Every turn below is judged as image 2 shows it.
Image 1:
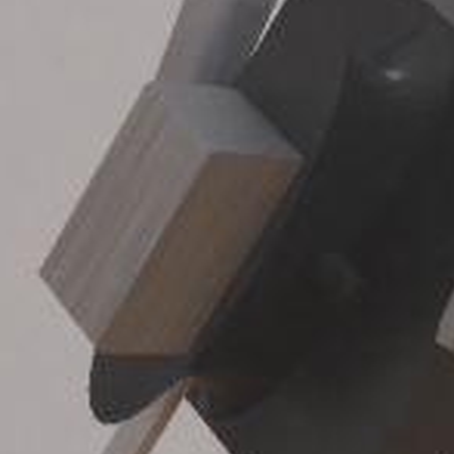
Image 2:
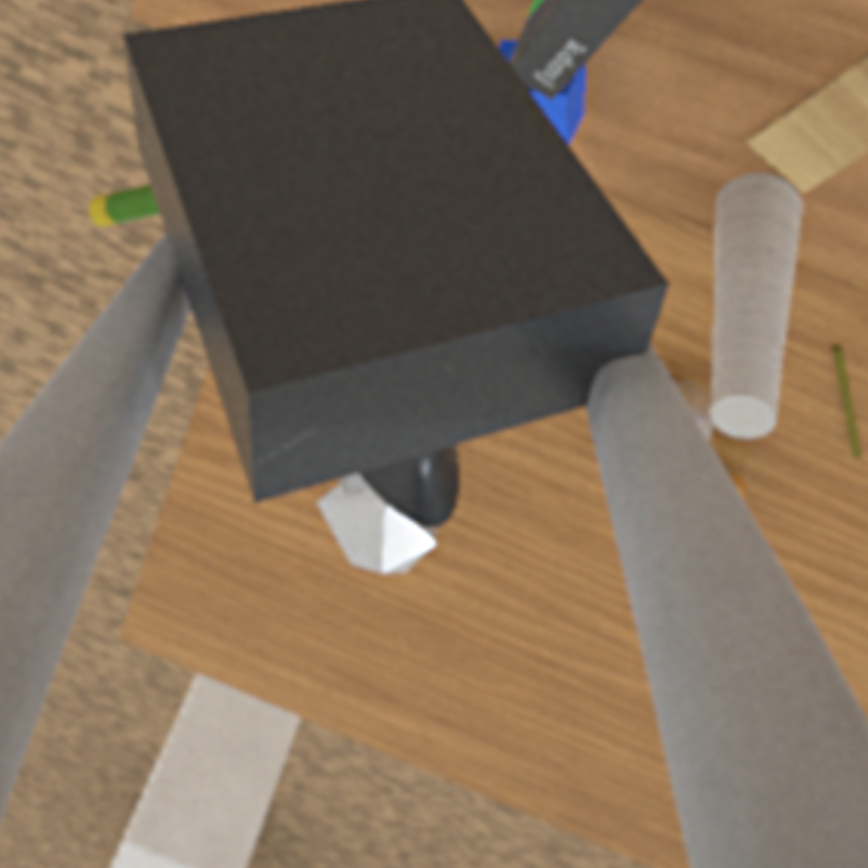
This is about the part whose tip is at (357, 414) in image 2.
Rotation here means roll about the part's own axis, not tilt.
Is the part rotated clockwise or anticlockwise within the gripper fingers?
Anticlockwise
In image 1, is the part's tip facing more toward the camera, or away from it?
Toward
